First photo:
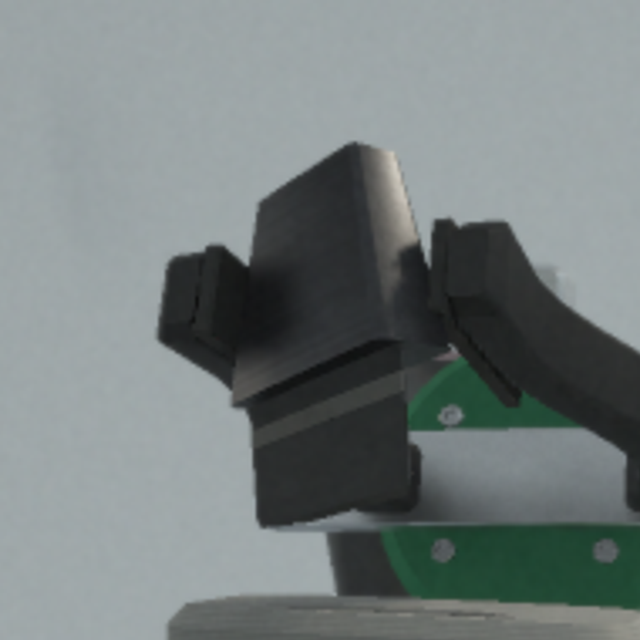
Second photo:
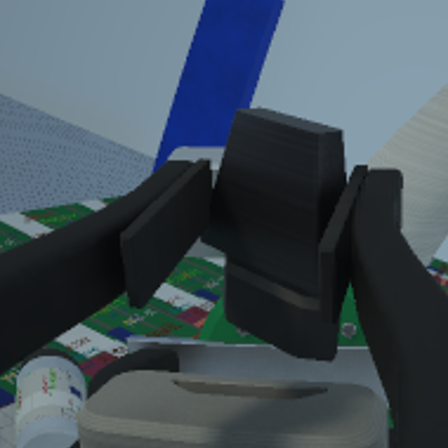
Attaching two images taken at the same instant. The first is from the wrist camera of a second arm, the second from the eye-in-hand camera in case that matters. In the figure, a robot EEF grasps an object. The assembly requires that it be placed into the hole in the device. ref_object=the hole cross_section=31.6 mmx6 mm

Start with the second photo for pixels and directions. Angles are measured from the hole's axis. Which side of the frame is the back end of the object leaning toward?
Right
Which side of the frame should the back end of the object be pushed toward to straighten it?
Left
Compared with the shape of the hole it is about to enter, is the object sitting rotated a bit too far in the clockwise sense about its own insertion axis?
Yes
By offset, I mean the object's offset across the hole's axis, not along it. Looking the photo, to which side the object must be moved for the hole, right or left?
Left
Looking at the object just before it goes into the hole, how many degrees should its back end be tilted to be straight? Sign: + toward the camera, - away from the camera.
-7.5°
